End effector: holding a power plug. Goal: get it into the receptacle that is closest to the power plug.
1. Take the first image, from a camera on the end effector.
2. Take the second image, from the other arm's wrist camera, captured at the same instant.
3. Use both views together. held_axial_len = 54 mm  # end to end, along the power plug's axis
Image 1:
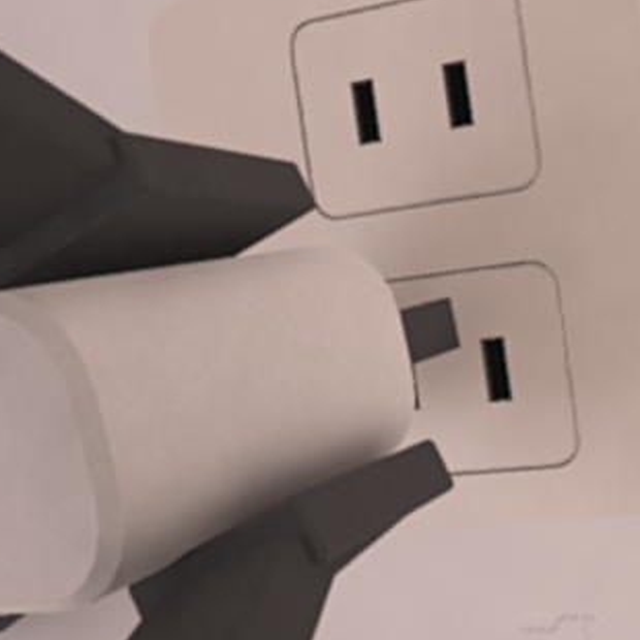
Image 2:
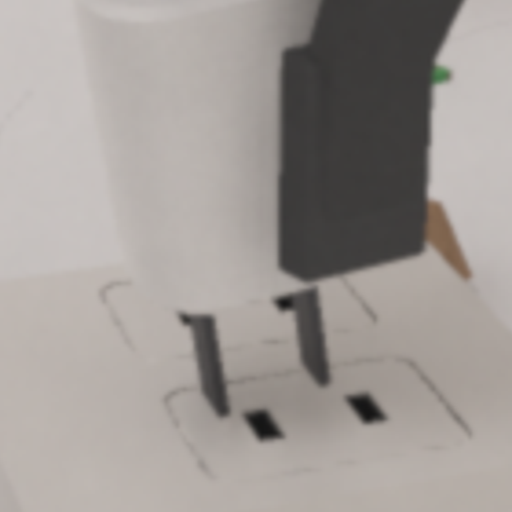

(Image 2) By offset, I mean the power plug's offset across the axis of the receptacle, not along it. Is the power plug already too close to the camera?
No
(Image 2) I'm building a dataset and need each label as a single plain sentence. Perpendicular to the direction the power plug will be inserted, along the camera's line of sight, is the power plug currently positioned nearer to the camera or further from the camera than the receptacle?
It is positioned further from the camera.
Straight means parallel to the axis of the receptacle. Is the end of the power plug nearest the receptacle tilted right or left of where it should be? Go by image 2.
right
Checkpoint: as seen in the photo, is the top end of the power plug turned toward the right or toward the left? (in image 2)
left
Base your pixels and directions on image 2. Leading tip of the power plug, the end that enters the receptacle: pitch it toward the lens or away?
Toward the lens
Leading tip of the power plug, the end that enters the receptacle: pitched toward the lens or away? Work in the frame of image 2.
Away
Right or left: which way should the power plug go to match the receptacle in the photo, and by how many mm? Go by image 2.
Right, 5.5 mm
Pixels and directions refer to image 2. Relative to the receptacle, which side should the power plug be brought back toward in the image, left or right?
Right
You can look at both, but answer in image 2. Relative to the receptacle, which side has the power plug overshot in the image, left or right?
Left
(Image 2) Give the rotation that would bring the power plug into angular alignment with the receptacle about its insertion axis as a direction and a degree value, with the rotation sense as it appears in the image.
clockwise 3 deg
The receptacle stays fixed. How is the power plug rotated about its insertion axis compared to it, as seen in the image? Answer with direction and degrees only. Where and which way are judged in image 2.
counterclockwise 3 degrees
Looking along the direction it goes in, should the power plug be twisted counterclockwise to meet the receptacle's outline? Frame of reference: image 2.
No.
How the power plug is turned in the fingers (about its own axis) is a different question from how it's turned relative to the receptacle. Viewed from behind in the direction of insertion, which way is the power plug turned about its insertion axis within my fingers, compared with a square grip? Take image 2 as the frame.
Clockwise
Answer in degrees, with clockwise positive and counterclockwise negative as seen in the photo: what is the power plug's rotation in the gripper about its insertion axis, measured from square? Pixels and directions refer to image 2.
+18°
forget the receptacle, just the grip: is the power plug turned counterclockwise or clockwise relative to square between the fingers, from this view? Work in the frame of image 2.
clockwise
